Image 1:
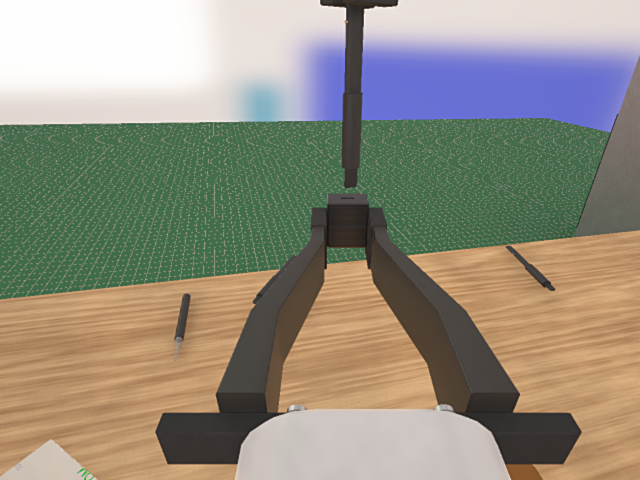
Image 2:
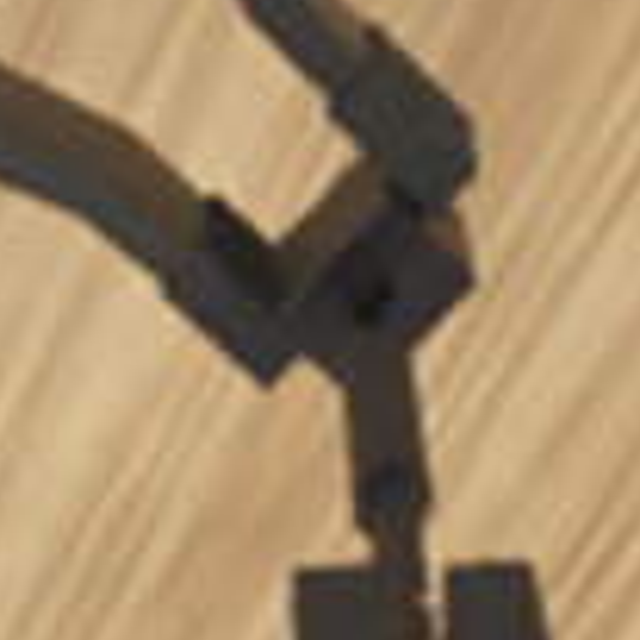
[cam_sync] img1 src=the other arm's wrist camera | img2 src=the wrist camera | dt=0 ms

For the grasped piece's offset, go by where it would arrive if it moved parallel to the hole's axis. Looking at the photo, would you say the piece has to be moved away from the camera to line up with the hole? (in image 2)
No
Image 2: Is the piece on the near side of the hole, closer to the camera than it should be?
No
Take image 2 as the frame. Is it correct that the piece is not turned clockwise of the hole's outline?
Yes
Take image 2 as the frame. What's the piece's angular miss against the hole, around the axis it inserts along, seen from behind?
15 degrees counterclockwise
